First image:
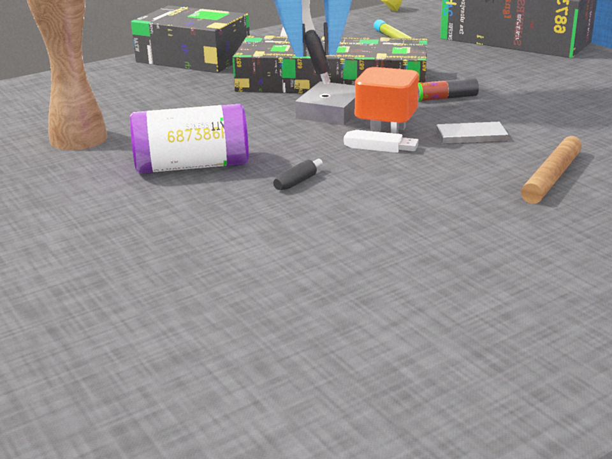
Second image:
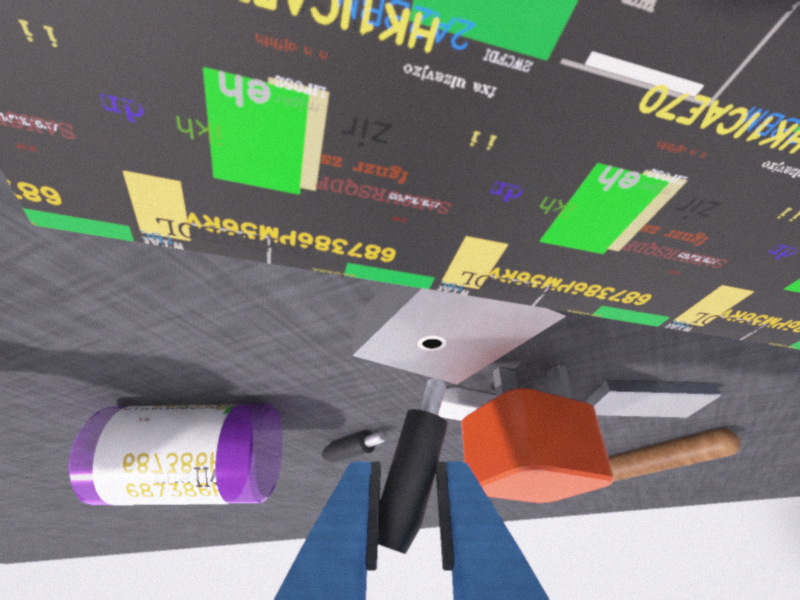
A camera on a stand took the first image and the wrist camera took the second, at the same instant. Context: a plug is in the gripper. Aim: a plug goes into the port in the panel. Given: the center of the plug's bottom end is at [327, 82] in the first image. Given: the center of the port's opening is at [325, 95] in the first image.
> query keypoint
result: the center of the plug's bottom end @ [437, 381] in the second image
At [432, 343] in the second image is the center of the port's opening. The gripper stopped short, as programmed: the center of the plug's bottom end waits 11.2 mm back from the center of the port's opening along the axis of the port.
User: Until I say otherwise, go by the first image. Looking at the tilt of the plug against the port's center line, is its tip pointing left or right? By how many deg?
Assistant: Right, 16°
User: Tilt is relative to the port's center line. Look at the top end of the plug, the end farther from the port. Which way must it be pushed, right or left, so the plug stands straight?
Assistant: Right
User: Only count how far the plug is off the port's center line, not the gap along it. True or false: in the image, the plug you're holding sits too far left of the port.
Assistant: False
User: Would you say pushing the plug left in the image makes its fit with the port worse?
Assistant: No
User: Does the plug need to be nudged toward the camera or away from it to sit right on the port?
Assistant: Away from it
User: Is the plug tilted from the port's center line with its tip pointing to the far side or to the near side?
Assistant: Far side
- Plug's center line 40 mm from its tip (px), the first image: [311, 36]
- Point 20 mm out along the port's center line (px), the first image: [324, 71]
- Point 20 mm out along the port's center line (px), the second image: [435, 407]
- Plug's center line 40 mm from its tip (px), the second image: [395, 531]
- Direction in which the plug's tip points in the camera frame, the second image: [0.30, -0.82, 0.49]
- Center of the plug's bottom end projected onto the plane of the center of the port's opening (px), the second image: [435, 347]
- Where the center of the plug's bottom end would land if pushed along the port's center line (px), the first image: [327, 96]
